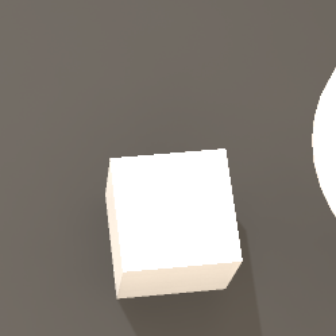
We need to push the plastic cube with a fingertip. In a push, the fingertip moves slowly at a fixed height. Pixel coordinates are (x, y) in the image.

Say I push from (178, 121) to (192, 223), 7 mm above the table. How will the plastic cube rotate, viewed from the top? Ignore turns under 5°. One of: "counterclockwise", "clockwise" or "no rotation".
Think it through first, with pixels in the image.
In the image, it goes mostly down.
The center of mass is at (169, 225). Projected to the push's height, it's at (166, 234).
The push's line passes right of the center of mass.
Pushing down, right of the center of mass, turns it clockwise.
Answer: clockwise
